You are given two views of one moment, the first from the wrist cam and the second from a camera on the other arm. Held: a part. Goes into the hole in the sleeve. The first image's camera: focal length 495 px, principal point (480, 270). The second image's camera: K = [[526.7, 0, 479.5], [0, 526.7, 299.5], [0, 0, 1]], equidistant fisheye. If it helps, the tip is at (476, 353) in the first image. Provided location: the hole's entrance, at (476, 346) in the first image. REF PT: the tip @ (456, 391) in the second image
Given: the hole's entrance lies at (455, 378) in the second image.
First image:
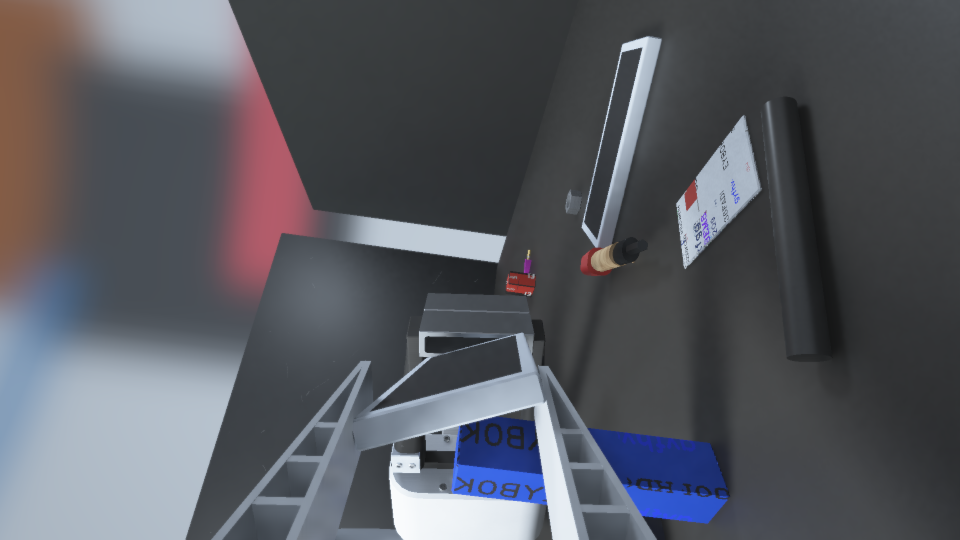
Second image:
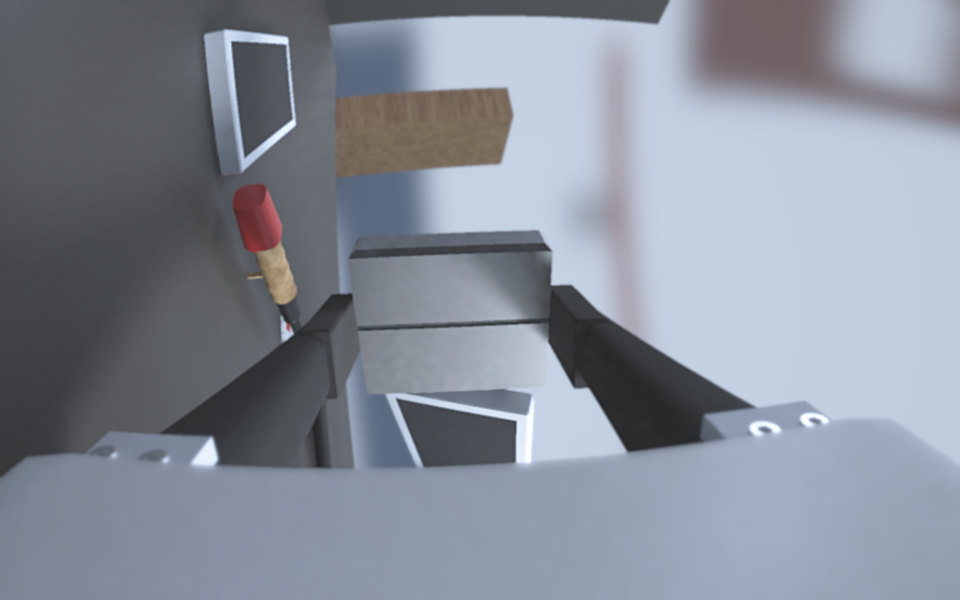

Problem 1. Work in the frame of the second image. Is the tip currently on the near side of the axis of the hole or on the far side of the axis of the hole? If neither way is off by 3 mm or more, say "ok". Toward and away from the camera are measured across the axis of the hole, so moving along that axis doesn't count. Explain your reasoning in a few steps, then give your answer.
The second image: tip at (456, 391), hole at (455, 378)
The first image: tip at (476, 353), hole at (476, 346)
Let g be the gap along the axis, d the offset away from the second image's camera, and s the offset to the right in the second image
s ≈ 0.0 mm
In the second image it looks 3.9 mm out along the axis: 0.82 g - 0.57 d = 3.9
In the first image it looks 3.5 mm out along the axis: 0.5 g - 0.87 d - 0.02 s = 3.5
Solving: g = 3.3 mm, d = -2.1 mm
Answer: ok
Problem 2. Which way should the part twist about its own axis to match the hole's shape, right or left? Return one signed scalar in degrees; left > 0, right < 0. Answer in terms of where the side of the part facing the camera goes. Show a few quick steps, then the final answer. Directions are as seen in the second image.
Across its tip, its midline runs from (386, 377) to (530, 403)
Matched to the hole, that would run from (382, 397) to (530, 383)
So it's rolled about 18° left
Answer: -18
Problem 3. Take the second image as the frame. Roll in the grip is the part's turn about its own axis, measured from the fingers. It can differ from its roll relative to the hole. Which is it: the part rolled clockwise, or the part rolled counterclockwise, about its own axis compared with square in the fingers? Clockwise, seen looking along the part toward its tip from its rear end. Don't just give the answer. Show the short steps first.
Across its tip, its midline runs from (386, 377) to (530, 403)
Square in the fingers, that would run from (382, 396) to (530, 384)
So it's rolled about 17° counterclockwise
Answer: Counterclockwise
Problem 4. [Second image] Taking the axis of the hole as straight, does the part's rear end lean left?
No
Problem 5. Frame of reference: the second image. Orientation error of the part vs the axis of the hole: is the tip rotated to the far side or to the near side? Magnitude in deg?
23° to the near side
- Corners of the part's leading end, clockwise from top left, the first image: (426, 359), (522, 333), (526, 347), (430, 373)
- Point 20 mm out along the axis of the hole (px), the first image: (476, 368)
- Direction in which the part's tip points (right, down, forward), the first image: [0.06, 0.04, 1.00]
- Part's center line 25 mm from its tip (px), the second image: (462, 425)
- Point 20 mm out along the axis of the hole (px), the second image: (457, 426)
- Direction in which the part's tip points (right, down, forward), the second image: [-0.06, -0.64, -0.77]
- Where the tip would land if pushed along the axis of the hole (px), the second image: (455, 382)
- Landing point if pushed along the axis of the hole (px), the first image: (476, 349)
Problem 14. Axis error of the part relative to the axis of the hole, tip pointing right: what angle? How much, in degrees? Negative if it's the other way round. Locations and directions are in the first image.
4
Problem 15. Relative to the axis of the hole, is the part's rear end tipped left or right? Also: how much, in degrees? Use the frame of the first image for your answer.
4° left
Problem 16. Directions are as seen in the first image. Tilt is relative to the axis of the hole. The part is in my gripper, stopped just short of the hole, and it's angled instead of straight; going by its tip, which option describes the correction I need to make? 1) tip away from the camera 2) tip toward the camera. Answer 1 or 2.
2
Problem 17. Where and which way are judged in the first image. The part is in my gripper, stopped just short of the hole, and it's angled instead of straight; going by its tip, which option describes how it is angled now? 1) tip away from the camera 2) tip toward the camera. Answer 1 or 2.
1
